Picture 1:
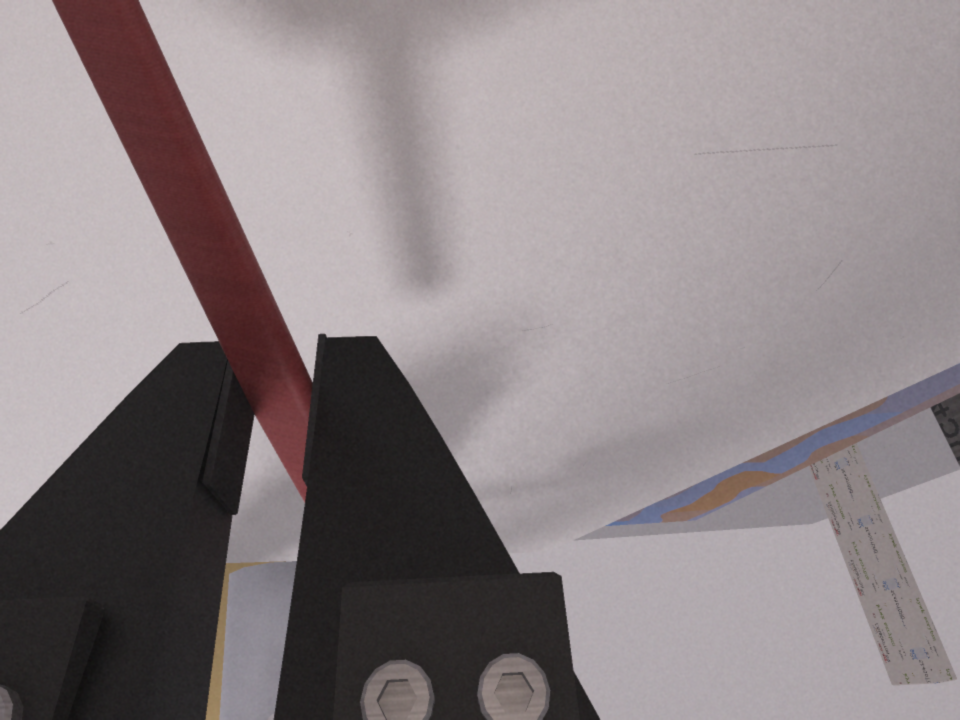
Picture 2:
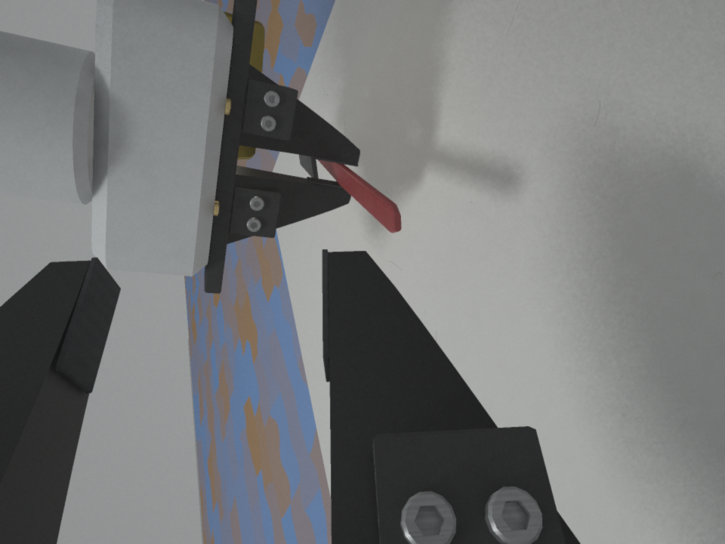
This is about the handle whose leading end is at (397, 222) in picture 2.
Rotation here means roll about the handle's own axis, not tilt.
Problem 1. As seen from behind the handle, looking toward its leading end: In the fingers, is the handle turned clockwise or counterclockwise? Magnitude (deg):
Clockwise, 18°
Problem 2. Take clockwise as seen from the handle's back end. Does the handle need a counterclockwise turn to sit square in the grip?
Yes
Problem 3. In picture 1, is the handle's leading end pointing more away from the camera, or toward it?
Away
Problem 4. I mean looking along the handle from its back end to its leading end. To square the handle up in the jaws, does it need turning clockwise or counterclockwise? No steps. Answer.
Counterclockwise
